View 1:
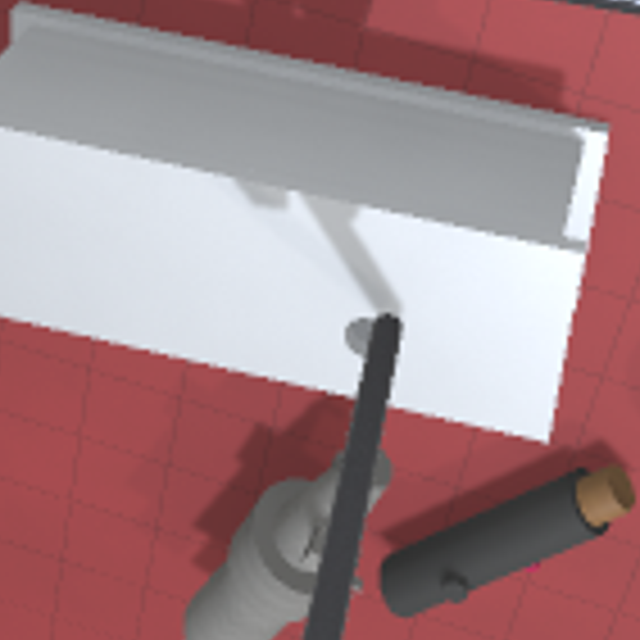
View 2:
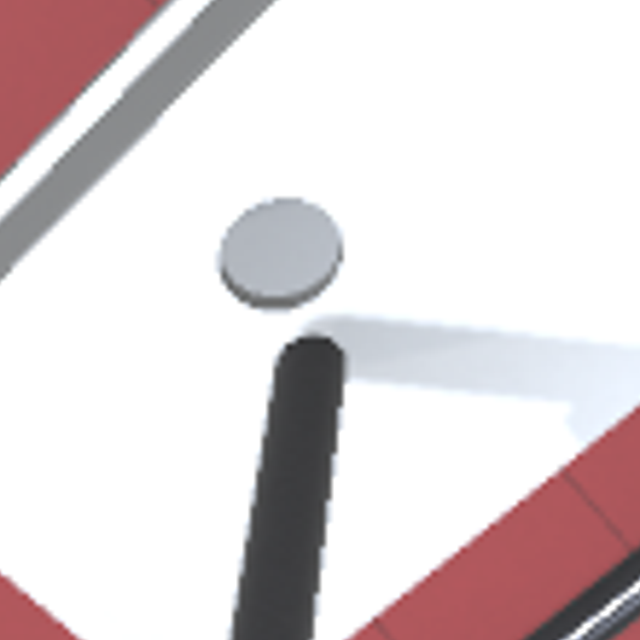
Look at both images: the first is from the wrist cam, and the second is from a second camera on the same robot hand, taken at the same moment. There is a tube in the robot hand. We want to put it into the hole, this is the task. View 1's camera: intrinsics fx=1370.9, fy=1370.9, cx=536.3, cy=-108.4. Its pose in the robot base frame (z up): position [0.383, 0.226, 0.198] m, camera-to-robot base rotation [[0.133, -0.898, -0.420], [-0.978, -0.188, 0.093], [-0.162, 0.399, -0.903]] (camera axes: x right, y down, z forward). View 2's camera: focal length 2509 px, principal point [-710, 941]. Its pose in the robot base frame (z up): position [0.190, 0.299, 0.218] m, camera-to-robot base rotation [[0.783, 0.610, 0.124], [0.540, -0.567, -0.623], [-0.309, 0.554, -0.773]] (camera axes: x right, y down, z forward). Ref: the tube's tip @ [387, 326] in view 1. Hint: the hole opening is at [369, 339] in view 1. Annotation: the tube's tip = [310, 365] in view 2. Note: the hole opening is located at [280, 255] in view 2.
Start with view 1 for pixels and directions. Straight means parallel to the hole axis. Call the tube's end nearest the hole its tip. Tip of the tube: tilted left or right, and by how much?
Left by 6°
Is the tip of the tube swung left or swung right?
It's swung left.
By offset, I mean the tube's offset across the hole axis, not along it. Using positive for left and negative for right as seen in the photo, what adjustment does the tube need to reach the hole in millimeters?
+1.9 mm
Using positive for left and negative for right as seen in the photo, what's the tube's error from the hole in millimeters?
-1.9 mm
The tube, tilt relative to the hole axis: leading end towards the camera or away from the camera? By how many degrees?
away, 3 deg
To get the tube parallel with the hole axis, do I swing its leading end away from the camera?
no
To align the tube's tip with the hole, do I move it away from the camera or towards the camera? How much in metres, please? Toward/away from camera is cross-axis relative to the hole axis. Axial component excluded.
away, 0.0067 m
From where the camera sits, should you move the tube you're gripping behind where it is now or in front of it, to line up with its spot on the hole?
Behind
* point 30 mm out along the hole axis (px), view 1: [305, 499]
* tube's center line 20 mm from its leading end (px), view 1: [365, 430]
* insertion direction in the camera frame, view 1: [0.16, -0.40, 0.90]
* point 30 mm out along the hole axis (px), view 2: [277, 435]
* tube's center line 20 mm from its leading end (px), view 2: [288, 520]
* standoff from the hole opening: 0.0031 m
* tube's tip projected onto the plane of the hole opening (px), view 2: [310, 348]
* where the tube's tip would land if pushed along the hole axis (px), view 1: [393, 311]
